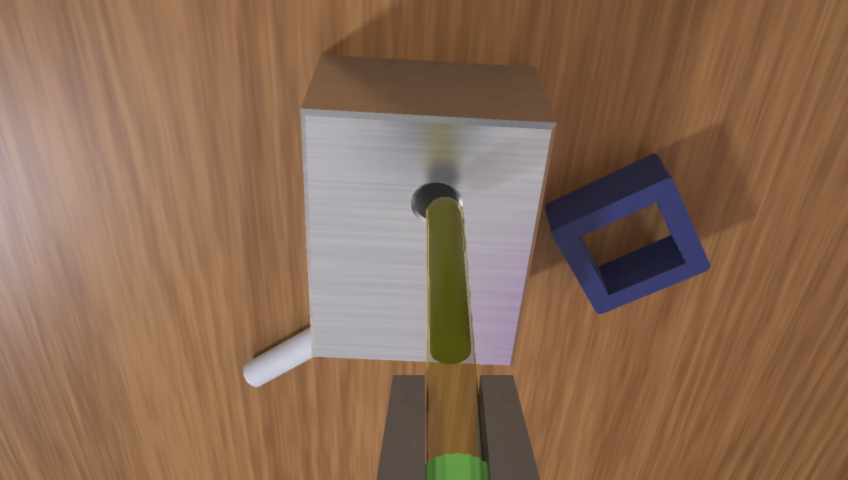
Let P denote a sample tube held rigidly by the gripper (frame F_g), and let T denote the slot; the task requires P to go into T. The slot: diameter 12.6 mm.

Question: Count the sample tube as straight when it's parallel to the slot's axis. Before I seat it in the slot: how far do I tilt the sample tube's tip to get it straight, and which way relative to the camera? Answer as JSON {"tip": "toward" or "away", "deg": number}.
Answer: {"tip": "away", "deg": 3}
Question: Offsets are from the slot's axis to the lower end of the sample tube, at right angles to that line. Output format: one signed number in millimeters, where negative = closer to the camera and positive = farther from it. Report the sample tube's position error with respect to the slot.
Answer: -3
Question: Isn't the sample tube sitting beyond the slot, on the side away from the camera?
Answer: No
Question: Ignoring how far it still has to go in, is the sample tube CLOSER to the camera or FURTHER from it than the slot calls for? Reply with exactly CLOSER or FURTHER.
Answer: CLOSER
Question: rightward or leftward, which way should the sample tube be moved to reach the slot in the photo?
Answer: leftward
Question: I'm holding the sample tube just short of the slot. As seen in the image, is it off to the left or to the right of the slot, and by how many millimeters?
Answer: To the right, 2 mm
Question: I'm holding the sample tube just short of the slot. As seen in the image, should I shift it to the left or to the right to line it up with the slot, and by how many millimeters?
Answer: To the left, 2 mm
